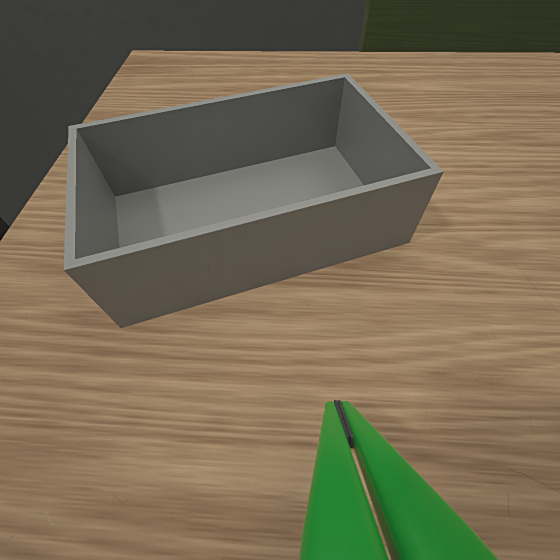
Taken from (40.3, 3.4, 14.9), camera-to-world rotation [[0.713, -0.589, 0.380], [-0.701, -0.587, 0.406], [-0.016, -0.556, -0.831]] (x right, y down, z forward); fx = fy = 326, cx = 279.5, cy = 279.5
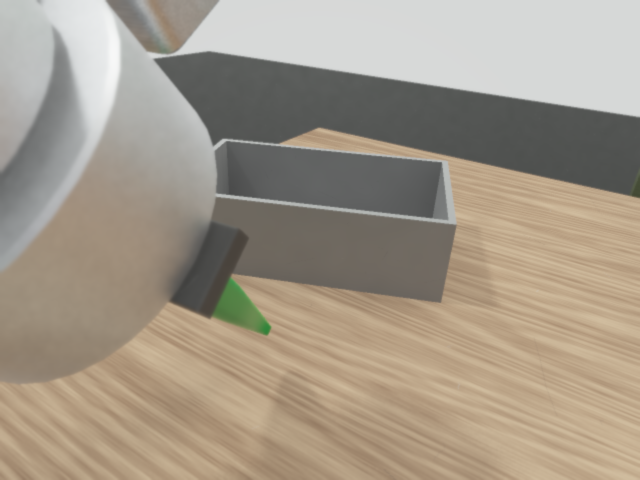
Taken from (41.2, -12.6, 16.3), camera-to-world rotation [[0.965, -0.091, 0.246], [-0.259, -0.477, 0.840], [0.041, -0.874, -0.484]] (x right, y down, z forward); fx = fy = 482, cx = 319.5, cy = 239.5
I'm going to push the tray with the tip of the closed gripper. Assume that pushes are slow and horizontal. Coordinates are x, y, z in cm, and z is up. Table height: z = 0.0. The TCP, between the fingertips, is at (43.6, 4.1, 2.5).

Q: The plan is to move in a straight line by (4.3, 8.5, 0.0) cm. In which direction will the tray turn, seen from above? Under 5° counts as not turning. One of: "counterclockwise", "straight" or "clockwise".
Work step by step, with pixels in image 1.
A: The push goes from (337, 405) to (263, 223).
In image 1, it goes mostly up.
The center of mass is at (247, 196). Projected to the push's height, it's at (246, 188).
The push's line passes through the center of mass.
Pushing up, through the center of mass, slides it with almost no turn.
Answer: straight

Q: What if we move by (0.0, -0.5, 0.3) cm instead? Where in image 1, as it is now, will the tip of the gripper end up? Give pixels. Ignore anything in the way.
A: (348, 413)

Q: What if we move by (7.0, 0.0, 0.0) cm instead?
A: (438, 290)

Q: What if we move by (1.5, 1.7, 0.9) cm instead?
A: (331, 337)

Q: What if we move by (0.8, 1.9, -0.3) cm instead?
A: (313, 358)
